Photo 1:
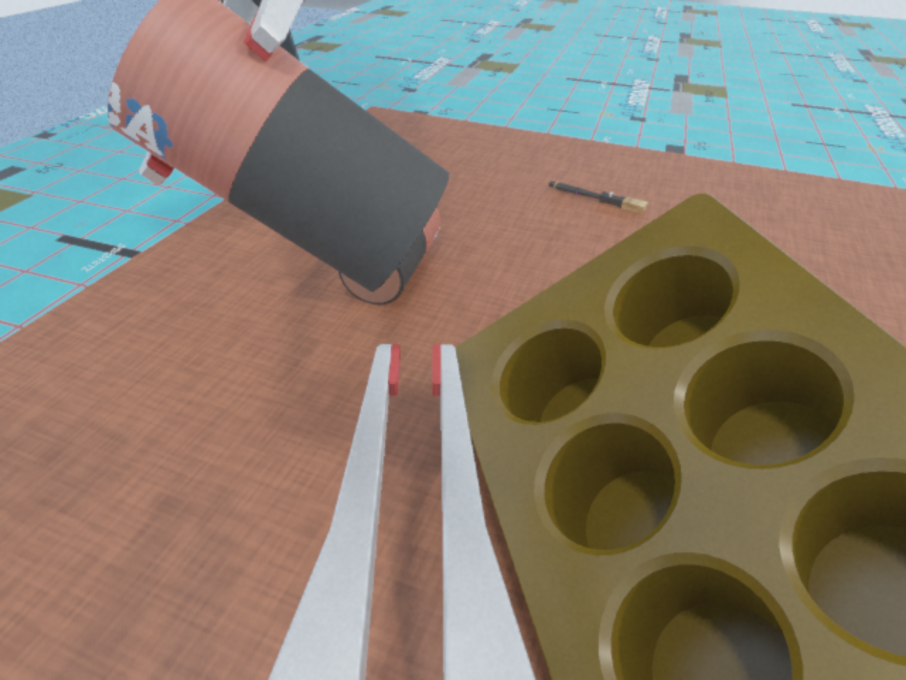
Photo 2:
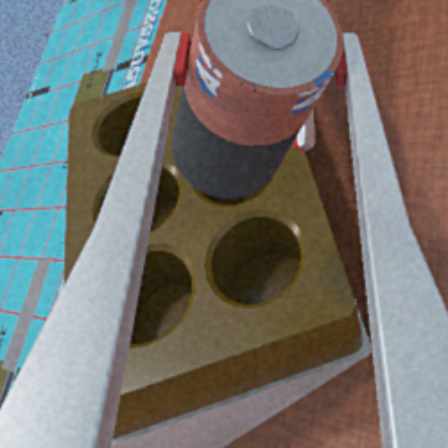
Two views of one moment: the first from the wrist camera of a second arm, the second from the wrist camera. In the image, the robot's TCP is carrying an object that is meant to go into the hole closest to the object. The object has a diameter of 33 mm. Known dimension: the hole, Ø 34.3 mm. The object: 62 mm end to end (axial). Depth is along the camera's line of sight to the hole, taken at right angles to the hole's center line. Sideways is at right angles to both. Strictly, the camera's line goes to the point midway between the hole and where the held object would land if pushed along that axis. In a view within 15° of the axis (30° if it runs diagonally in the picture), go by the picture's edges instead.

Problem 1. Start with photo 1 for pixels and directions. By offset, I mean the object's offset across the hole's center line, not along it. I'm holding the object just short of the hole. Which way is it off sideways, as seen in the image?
Left.

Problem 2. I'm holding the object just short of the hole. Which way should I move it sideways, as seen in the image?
Right.

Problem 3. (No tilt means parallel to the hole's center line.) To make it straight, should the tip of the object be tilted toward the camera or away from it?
The tip should be tilted 20° away from the camera.

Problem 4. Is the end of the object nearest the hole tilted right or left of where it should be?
right

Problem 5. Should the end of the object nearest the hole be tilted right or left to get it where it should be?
left

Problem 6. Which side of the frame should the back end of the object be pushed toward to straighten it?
Right
